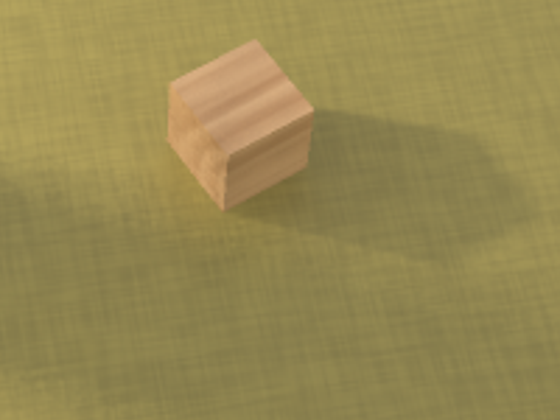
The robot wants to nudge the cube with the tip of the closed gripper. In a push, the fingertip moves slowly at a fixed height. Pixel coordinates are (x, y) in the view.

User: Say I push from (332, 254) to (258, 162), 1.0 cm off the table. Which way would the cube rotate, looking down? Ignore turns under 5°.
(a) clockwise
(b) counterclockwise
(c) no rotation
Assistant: c

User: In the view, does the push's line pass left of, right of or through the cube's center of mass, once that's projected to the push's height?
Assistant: Through it

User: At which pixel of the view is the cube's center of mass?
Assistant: (239, 125)

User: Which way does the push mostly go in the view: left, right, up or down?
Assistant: up
